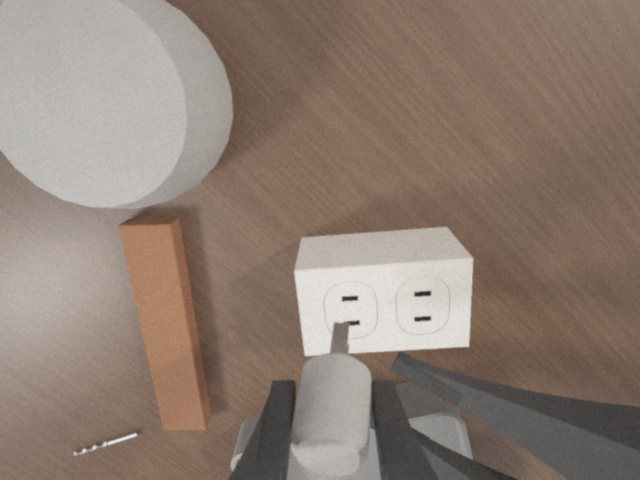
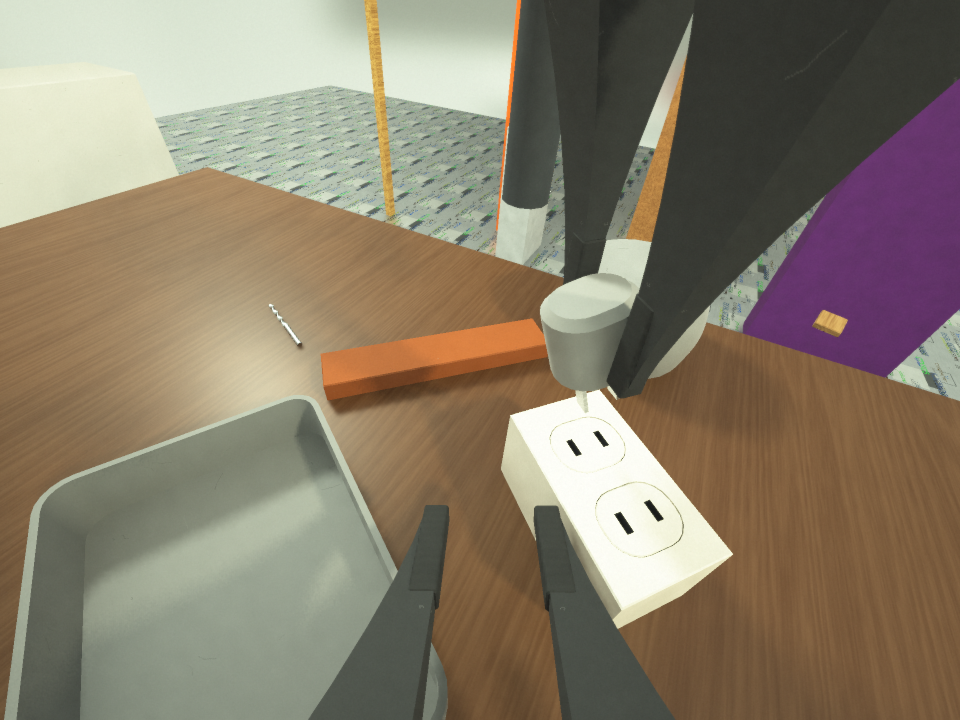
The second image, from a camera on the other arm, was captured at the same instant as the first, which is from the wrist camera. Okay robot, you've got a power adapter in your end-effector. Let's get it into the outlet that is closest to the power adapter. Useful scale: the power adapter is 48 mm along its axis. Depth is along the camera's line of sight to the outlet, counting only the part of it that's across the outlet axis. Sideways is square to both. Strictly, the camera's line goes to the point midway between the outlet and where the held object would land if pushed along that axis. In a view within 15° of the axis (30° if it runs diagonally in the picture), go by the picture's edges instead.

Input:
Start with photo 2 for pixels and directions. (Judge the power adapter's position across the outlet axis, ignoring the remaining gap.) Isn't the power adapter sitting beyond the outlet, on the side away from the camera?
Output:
Yes
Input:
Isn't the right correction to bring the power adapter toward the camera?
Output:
Yes
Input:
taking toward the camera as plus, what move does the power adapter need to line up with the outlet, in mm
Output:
+4 mm
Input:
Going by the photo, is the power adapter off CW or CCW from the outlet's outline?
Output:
It's off 4° CW.
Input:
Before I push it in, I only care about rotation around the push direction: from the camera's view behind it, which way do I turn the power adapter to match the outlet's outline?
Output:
Counterclockwise
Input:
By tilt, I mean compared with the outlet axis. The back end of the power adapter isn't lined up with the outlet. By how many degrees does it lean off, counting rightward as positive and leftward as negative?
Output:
-16°
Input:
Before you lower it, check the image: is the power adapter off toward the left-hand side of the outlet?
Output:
Yes
